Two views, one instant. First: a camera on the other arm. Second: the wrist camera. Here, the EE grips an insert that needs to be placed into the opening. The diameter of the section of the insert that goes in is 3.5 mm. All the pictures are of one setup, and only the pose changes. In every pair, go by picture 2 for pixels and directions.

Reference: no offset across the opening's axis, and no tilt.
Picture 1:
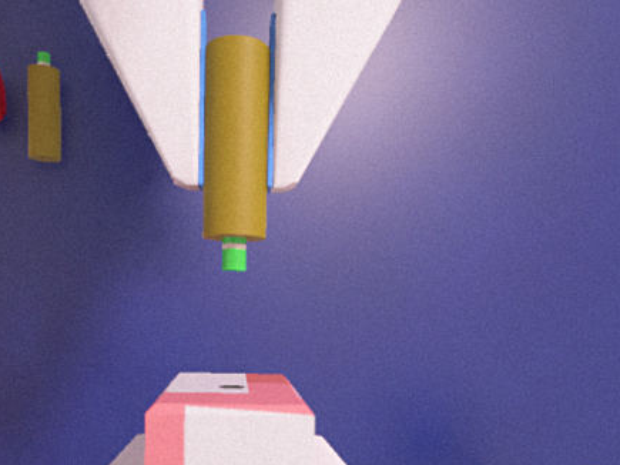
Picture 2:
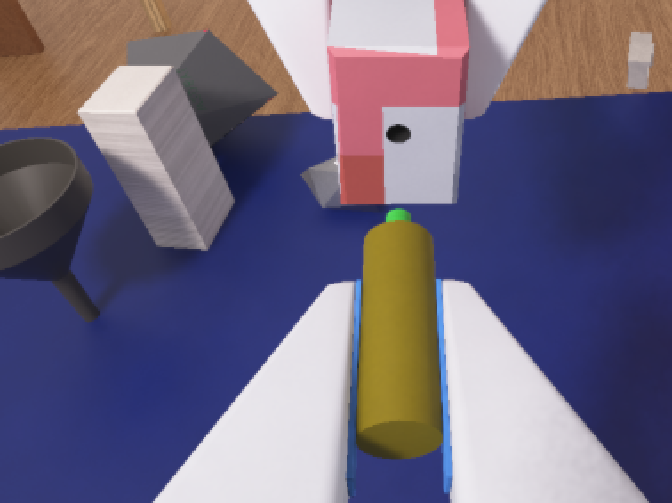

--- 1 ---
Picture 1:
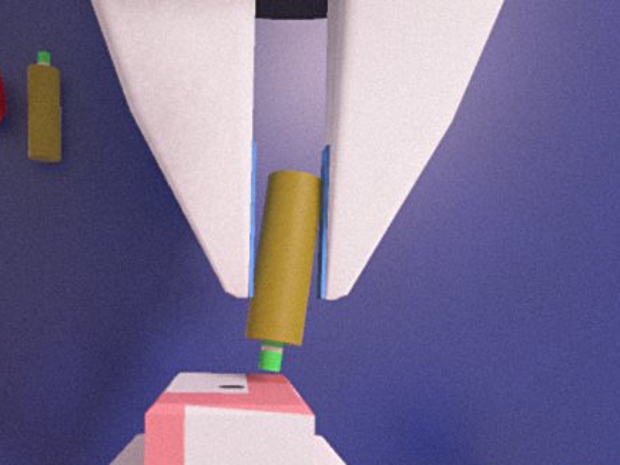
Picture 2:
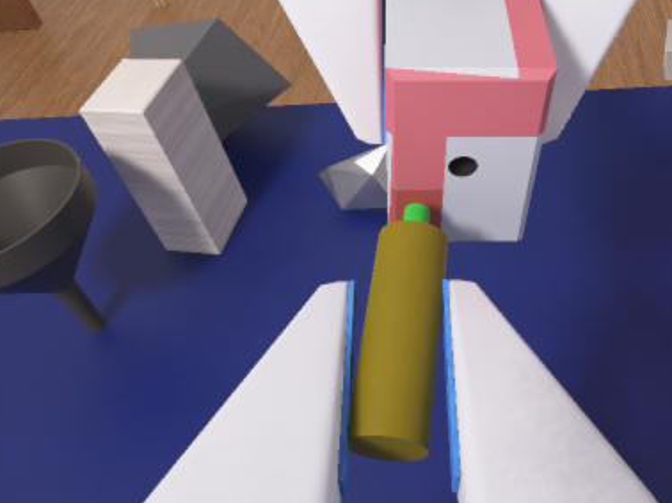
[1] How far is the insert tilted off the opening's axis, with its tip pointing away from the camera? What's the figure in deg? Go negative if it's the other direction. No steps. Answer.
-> -5
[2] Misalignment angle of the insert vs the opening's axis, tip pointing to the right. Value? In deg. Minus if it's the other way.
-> 8
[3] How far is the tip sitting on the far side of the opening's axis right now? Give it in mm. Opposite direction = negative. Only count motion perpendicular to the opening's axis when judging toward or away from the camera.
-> 6
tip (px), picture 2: (417, 210)

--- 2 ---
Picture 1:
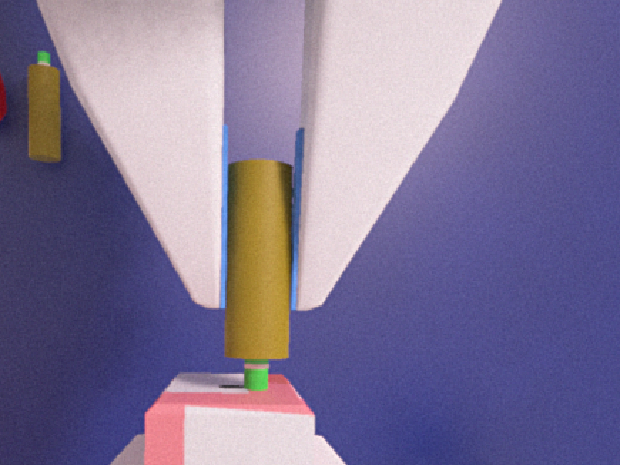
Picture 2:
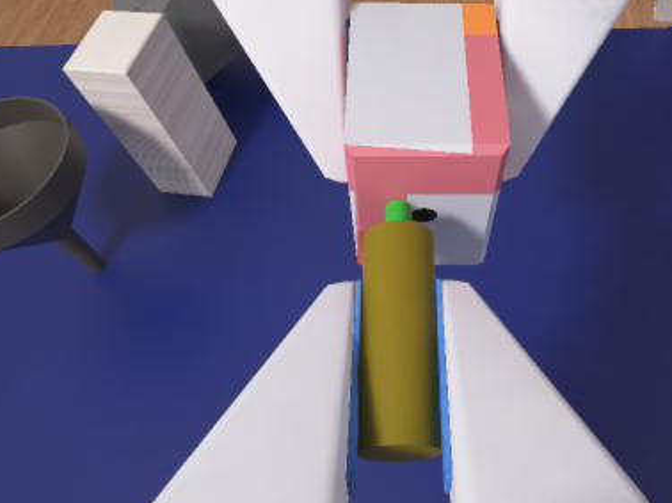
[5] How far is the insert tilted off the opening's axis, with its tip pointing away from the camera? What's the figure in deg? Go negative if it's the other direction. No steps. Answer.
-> 0
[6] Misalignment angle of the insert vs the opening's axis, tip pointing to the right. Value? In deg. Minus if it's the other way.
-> 0
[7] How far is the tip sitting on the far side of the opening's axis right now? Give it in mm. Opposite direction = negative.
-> -3
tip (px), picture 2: (398, 206)

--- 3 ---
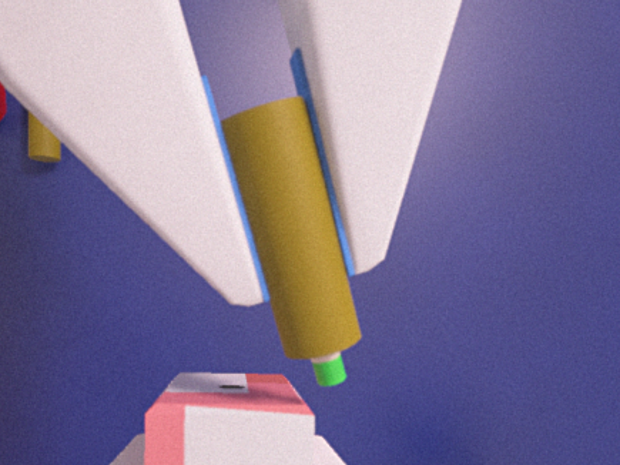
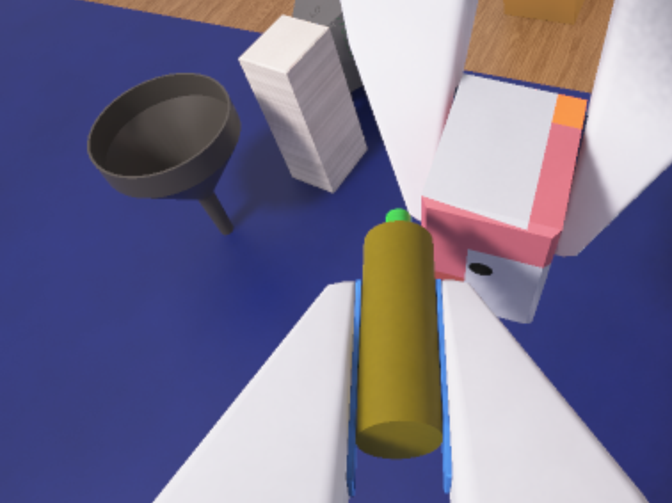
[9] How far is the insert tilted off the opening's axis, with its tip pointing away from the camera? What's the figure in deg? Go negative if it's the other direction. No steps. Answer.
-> 13
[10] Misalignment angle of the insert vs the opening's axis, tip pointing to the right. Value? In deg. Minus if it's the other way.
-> -16
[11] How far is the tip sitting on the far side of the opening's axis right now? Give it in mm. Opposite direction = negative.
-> -15
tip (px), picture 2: (398, 216)

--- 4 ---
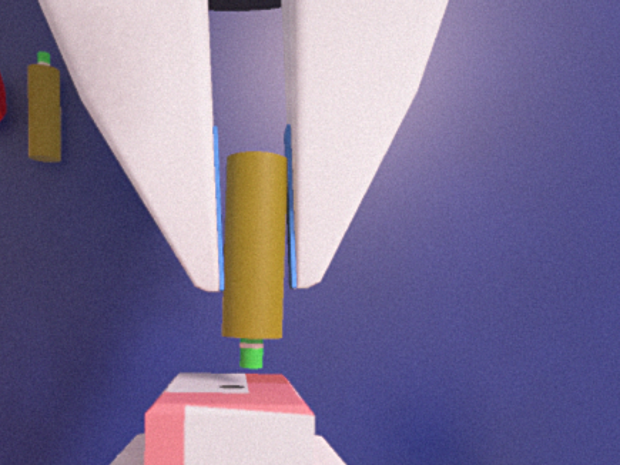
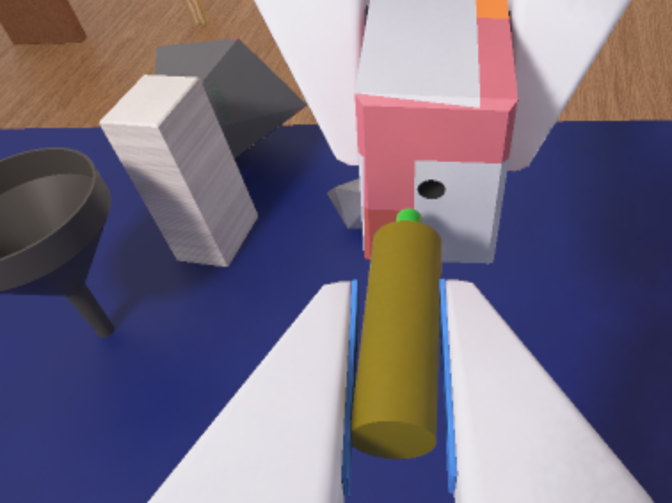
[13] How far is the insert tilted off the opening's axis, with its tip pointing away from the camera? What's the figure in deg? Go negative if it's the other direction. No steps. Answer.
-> 0
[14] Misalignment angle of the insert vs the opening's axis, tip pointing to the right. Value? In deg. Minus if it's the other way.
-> 1
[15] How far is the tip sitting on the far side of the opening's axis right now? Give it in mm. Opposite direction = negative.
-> 3
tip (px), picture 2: (409, 216)
